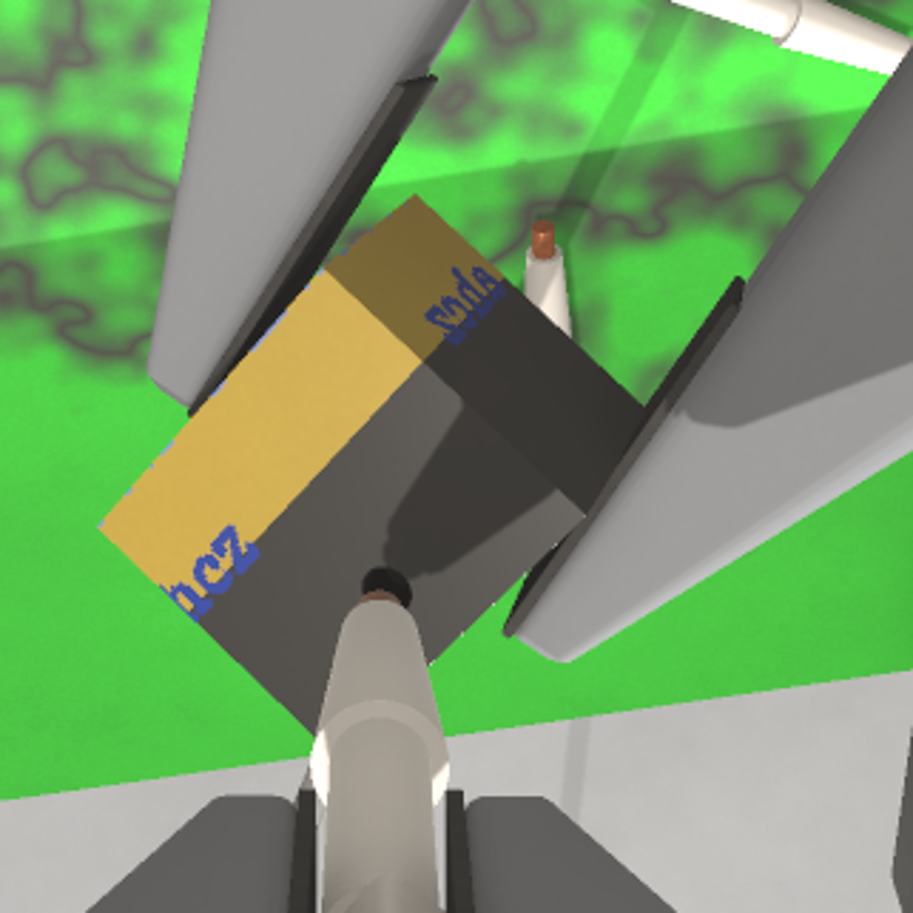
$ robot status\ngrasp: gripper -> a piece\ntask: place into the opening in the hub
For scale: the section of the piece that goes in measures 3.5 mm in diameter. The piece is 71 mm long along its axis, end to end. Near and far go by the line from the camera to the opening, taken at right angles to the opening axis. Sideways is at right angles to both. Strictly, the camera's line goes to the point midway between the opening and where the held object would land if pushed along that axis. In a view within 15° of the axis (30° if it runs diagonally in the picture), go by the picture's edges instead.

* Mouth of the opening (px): (386, 591)
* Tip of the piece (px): (379, 612)
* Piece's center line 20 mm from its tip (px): (379, 721)
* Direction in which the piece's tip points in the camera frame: [0.03, -0.17, 0.98]
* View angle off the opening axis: 33°
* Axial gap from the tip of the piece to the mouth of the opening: 6.0 mm
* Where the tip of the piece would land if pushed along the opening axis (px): (406, 577)

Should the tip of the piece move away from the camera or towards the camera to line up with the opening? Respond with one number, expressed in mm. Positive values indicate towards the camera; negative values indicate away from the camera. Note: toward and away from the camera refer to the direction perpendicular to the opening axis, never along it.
-2.1

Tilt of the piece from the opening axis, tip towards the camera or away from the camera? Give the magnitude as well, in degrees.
18° away

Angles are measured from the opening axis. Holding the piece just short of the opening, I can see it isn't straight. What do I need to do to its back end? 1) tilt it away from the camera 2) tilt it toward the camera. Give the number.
1

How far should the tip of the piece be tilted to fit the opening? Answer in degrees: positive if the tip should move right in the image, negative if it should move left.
+12°

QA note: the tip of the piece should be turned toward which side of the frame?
Right
